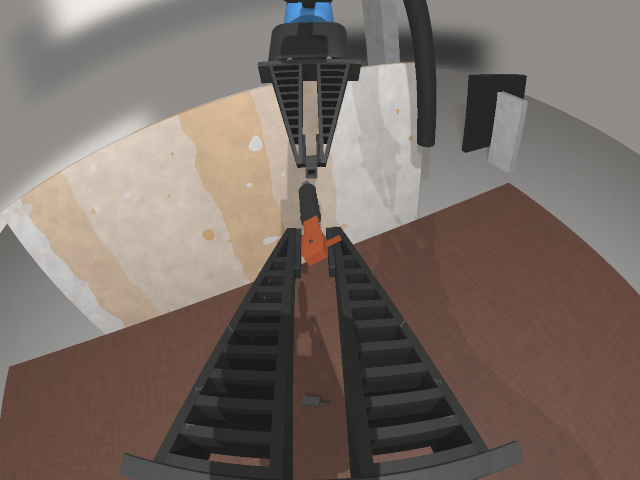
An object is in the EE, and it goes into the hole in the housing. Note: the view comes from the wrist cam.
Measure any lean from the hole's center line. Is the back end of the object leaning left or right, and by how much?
Right, 3°

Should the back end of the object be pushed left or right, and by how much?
Left, 3°

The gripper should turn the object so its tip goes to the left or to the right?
So the tip goes to the right.

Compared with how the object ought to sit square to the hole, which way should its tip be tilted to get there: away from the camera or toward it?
Toward it

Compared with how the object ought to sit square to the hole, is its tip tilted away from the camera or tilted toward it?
Away from the camera

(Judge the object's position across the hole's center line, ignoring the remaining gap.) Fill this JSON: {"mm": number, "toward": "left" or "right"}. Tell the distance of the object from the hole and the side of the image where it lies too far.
{"mm": 3.3, "toward": "left"}

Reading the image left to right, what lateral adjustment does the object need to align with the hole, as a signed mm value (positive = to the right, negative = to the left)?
+3.3 mm

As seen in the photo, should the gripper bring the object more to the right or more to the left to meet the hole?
It should bring it more to the right.
